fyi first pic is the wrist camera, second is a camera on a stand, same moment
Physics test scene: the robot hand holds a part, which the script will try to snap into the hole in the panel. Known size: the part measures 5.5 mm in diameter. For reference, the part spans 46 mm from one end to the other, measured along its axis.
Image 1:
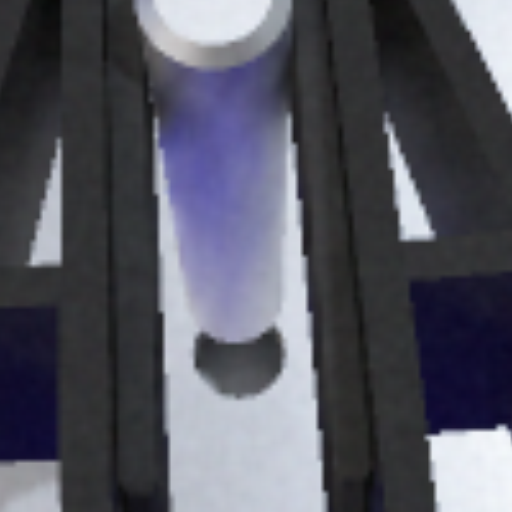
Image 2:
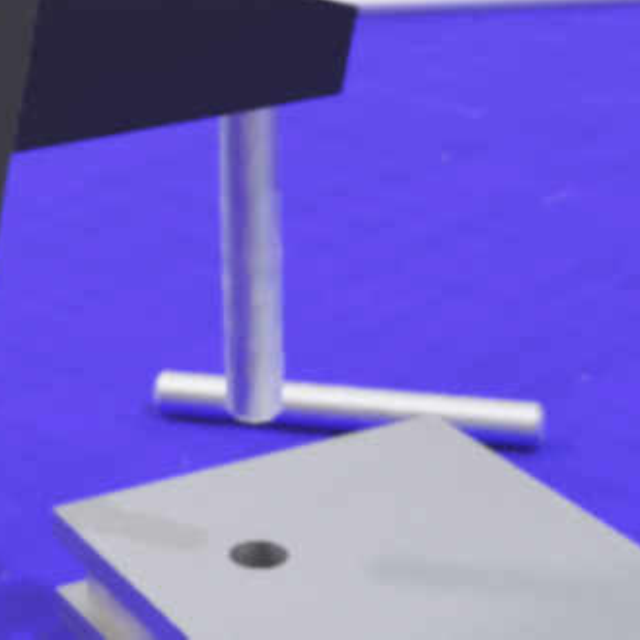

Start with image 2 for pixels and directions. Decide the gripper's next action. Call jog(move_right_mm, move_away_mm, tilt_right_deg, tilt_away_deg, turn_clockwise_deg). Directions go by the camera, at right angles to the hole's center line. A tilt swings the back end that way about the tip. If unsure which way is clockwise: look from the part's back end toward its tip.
jog(0.0, 0.0, 0, 0, 0)
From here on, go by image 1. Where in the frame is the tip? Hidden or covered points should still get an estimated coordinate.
[234, 297]
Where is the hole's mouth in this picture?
[239, 353]
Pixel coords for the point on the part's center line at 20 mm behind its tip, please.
[228, 199]
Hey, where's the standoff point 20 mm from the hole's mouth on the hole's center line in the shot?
[234, 278]
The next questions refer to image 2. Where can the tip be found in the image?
[254, 412]
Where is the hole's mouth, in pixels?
[258, 554]
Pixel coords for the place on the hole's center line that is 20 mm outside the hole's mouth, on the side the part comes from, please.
[254, 369]
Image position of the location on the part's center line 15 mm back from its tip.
[251, 268]
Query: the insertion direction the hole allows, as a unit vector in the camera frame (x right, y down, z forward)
[0.08, 0.95, 0.30]
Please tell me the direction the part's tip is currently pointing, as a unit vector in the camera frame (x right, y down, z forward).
[0.08, 0.95, 0.30]
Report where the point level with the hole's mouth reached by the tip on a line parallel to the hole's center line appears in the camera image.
[258, 554]
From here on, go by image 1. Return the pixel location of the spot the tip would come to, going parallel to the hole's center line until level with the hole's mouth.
[238, 353]
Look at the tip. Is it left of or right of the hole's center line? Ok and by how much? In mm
0 mm
